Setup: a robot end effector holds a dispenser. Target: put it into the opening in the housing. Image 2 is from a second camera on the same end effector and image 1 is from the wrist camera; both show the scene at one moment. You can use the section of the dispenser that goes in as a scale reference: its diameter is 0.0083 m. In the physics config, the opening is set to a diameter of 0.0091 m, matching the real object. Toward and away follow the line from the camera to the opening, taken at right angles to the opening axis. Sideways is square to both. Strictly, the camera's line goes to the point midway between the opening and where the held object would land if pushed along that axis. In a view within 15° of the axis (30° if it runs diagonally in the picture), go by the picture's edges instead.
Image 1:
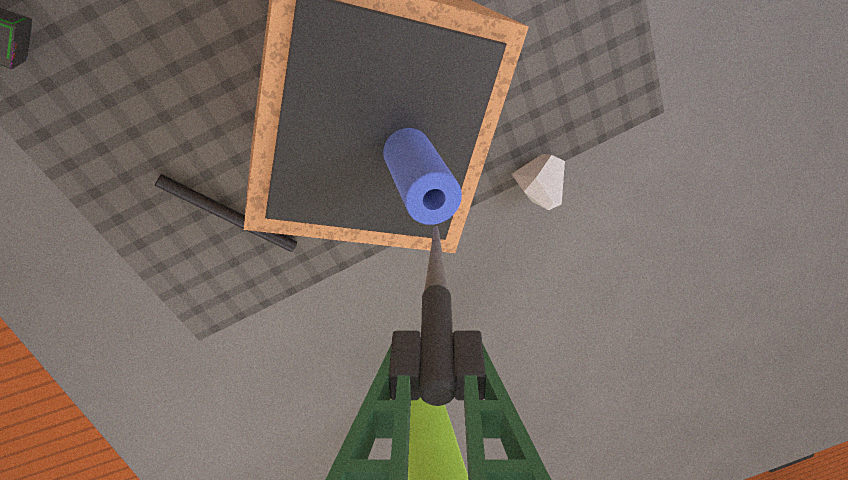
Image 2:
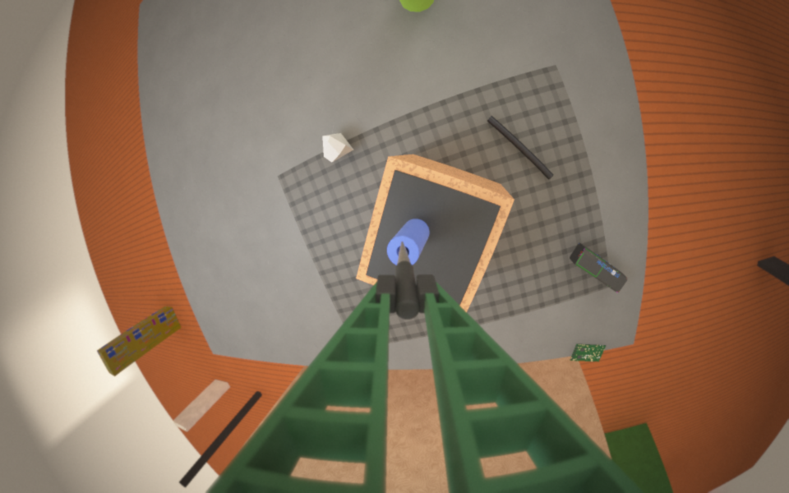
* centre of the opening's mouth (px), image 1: (434, 199)
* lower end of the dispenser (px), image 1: (436, 227)
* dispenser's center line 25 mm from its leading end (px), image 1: (436, 263)
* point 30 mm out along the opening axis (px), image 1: (455, 237)
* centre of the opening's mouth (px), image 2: (402, 251)
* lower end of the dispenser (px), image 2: (402, 242)
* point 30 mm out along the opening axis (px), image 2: (391, 268)
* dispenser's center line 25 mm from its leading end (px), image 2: (403, 255)
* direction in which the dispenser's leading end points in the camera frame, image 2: [0.00, -0.32, 0.95]
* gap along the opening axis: 6 mm
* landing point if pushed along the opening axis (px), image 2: (404, 239)
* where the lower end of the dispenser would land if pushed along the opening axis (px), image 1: (432, 219)
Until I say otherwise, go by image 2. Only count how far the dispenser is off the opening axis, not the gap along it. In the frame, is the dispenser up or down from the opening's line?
It's up from the line in the frame.
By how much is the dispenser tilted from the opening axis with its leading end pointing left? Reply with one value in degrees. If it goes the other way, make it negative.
14
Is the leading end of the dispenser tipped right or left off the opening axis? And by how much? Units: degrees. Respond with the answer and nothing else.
left, 14°
